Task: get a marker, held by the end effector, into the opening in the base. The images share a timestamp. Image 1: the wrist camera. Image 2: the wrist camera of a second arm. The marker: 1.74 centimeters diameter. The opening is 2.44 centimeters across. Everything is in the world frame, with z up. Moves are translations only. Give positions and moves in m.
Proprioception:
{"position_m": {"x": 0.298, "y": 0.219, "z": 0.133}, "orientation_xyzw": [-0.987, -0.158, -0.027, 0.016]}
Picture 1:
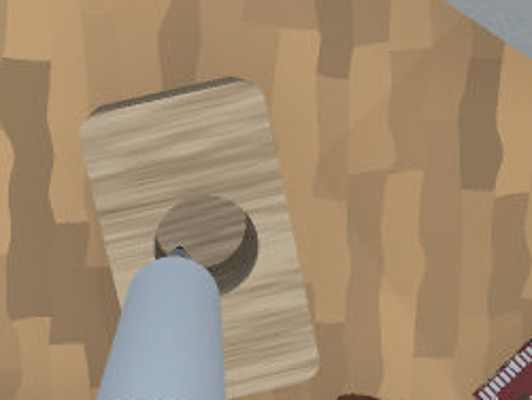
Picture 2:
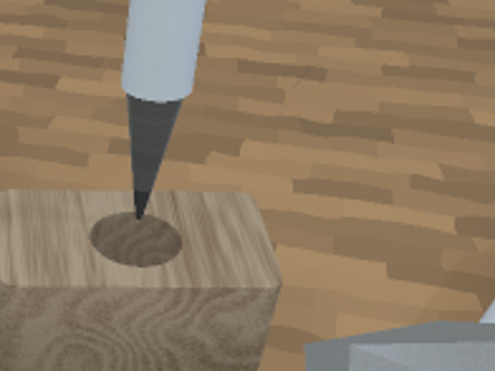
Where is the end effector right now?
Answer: {"x": 0.298, "y": 0.219, "z": 0.133}
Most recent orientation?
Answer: [-0.987, -0.158, -0.027, 0.016]
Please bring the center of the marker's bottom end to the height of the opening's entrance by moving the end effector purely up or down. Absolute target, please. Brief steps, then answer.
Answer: Now at {"x": 0.298, "y": 0.219, "z": 0.133}
Move by {"x": 0.000, "y": 0.000, "z": -0.002}
x: 0.298 + 0.000 = 0.298
y: 0.219 + 0.000 = 0.219
z: 0.133 - 0.002 = 0.131
So: {"x": 0.298, "y": 0.219, "z": 0.131}
